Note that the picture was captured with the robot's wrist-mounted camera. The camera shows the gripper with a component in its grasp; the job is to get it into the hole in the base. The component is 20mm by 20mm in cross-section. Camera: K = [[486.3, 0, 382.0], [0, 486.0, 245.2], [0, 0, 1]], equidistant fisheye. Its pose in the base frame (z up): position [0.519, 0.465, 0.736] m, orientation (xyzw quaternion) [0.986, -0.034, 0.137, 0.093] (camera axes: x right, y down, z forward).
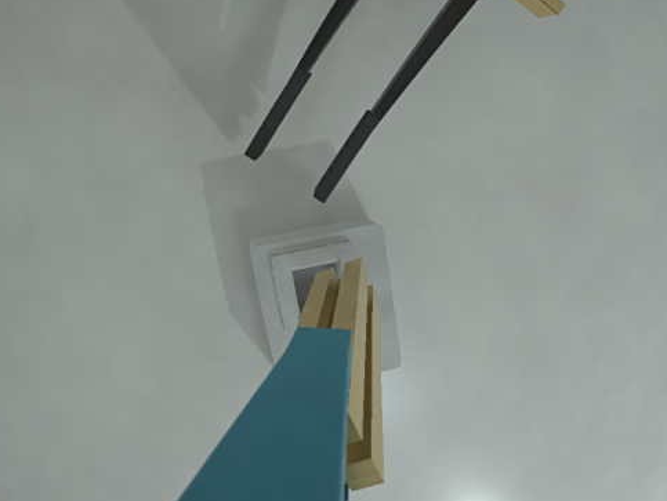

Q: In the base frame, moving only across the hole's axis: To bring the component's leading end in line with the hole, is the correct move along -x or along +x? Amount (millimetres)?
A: -x, 10 mm
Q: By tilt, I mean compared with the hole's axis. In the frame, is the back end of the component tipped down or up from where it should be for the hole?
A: down
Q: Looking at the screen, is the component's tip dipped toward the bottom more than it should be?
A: No
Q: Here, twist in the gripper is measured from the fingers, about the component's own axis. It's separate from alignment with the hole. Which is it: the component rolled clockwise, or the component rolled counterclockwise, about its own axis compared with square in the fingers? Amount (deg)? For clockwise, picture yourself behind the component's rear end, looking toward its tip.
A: counterclockwise, 23°
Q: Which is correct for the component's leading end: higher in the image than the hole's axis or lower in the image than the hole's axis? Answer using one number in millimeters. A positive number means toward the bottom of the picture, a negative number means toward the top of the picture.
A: -6
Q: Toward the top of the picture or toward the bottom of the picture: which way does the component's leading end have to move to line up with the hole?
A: down
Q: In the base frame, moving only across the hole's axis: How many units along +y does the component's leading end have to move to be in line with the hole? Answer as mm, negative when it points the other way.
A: -5
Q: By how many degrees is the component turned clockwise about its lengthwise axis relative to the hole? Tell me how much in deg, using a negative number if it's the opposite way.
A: -13
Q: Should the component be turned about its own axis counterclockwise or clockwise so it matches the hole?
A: clockwise
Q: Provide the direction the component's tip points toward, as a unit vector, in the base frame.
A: [0.26, 0.05, -0.96]
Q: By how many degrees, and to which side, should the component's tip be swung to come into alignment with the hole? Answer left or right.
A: 15 degrees, left
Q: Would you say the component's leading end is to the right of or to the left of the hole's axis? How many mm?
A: right, 9 mm
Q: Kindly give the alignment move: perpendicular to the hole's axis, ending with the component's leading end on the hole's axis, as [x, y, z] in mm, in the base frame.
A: [-9.6, -5.4, 0.0]
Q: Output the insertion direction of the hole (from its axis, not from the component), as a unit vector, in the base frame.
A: [0.00, 0.00, -1.00]
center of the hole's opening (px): [318, 289]
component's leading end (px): [347, 286]
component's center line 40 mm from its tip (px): [341, 325]
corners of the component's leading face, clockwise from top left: [316, 273], [361, 256], [379, 300], [334, 315]
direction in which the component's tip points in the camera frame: [-0.02, -0.24, 0.97]
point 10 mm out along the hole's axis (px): [321, 295]
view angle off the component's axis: 19°
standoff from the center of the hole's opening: 21 mm
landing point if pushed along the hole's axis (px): [338, 275]
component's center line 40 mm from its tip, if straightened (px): [372, 317]
